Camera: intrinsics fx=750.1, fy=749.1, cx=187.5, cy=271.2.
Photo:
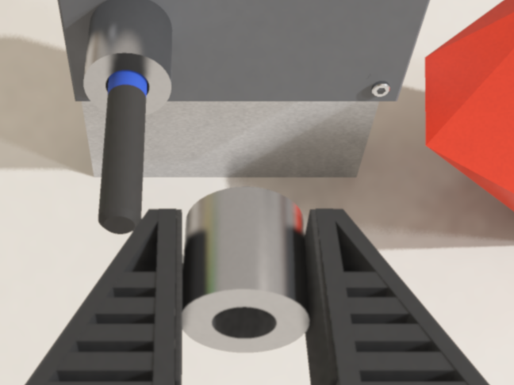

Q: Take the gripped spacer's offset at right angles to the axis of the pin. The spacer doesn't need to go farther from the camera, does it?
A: Yes, it does.
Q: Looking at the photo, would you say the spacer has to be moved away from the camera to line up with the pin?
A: Yes
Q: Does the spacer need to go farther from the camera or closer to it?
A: Farther from the camera, by 18.4 mm.
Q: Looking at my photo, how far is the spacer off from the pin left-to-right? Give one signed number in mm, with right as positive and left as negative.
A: +21.4 mm
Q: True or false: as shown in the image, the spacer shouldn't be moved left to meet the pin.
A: False
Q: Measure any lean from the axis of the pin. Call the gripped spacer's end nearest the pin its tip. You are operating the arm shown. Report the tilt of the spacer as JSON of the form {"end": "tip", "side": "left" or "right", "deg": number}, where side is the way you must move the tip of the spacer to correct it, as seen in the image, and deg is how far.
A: {"end": "tip", "side": "left", "deg": 2}
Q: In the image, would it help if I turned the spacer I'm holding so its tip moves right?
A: No
